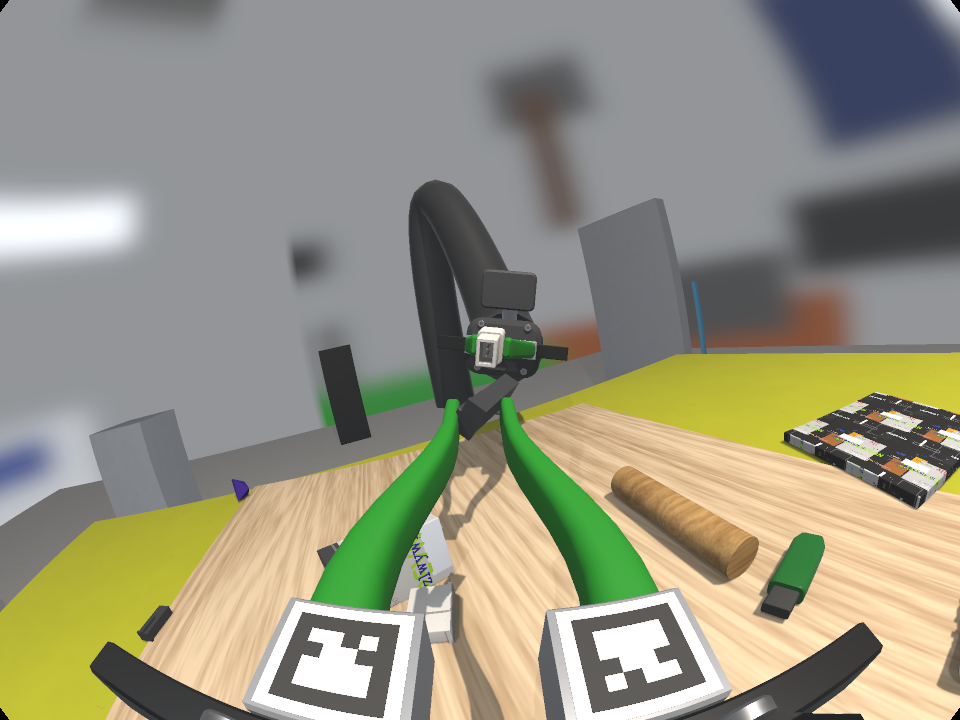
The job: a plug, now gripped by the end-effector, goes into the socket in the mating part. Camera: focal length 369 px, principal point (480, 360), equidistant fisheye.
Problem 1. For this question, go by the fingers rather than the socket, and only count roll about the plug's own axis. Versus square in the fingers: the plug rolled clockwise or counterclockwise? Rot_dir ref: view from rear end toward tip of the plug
Clockwise

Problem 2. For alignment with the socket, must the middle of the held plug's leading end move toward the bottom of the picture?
No

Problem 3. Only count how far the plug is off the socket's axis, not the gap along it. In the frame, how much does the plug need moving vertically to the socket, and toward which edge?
5.4 mm, toward the top edge

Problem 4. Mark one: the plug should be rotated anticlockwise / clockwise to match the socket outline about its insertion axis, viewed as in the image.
anticlockwise

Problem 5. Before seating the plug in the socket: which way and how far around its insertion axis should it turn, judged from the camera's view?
counterclockwise 25°

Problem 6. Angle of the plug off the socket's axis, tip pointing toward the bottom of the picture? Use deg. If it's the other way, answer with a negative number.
-1

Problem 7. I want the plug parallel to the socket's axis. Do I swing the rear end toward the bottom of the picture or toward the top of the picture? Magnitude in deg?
Up, 1°

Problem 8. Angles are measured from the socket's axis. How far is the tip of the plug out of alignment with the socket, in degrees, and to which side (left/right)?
16 degrees, right
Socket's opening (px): (486, 353)
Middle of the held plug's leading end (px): (506, 388)
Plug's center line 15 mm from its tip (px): (489, 402)
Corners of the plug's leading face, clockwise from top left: (505, 373), (519, 382), (506, 403), (493, 394)
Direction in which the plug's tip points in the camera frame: [0.40, -0.21, 0.89]

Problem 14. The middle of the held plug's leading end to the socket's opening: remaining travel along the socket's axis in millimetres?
Unclear from nearly end-on: probably 19 to 35 mm. A side view would settle it.
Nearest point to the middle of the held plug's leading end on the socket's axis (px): (475, 371)
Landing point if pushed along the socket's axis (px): (511, 366)
